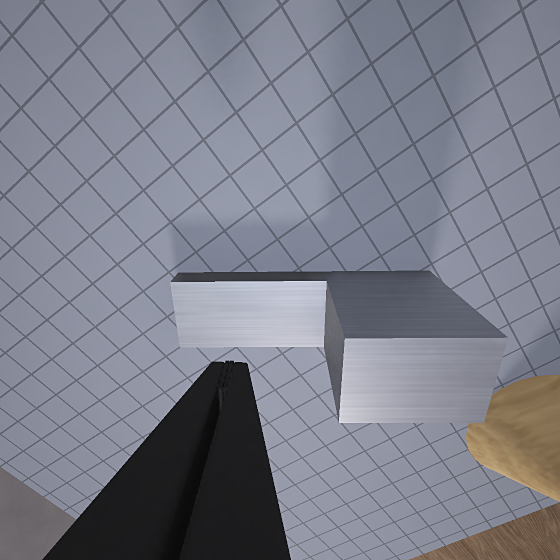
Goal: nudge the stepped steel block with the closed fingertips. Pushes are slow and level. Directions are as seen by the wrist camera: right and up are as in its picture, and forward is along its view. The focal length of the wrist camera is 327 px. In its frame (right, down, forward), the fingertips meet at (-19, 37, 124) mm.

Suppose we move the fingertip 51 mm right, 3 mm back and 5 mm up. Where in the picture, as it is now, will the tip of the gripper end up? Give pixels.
(365, 366)

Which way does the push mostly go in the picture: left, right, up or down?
right

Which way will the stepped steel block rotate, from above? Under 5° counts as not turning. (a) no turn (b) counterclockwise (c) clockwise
a
